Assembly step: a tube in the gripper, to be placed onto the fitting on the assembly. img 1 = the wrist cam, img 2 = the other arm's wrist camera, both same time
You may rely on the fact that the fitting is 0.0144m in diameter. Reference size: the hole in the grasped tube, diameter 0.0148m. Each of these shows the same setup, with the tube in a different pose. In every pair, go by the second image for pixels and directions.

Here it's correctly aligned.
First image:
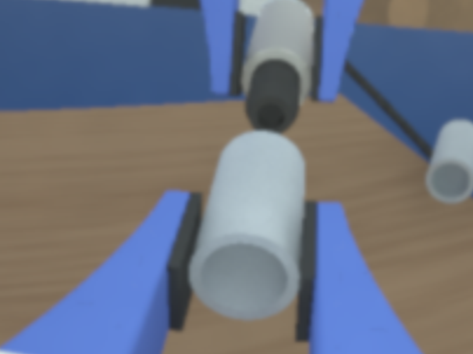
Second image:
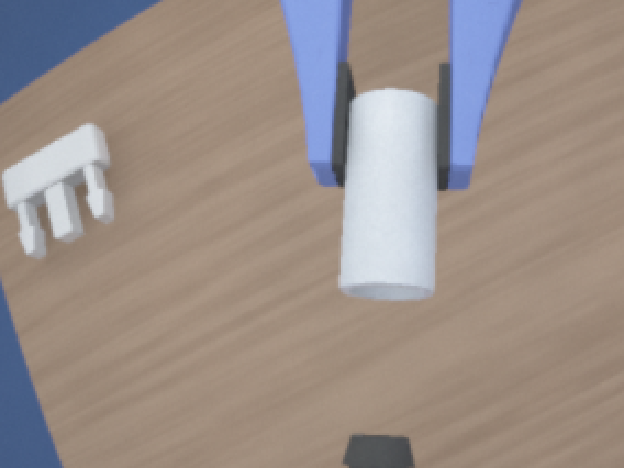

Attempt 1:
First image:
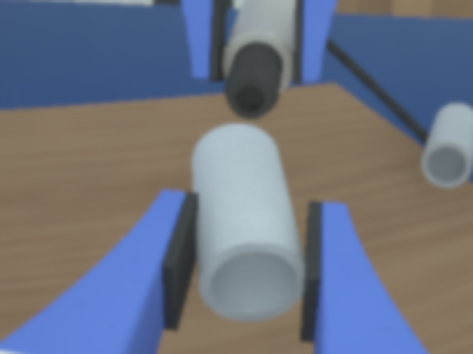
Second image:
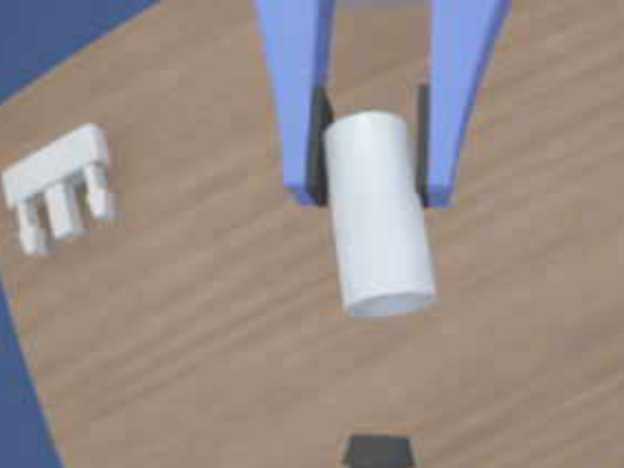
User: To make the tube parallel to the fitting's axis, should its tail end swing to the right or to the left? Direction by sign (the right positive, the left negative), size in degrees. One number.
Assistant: 10
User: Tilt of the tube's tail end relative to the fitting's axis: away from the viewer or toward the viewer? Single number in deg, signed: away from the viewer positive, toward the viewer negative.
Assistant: 6
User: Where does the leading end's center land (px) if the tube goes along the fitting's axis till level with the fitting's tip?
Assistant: (384,435)

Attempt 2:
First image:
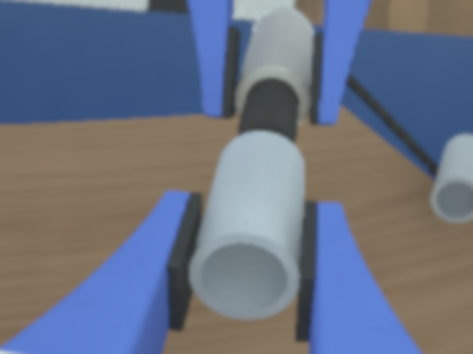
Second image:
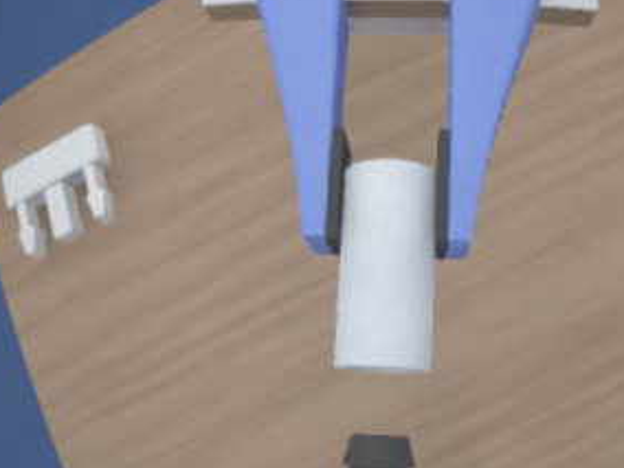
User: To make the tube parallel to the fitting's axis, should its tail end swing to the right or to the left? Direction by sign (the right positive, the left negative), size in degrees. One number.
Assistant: 0
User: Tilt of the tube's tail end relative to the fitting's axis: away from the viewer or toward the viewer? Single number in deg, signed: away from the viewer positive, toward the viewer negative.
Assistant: 0
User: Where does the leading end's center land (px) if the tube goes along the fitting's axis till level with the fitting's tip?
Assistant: (379,436)
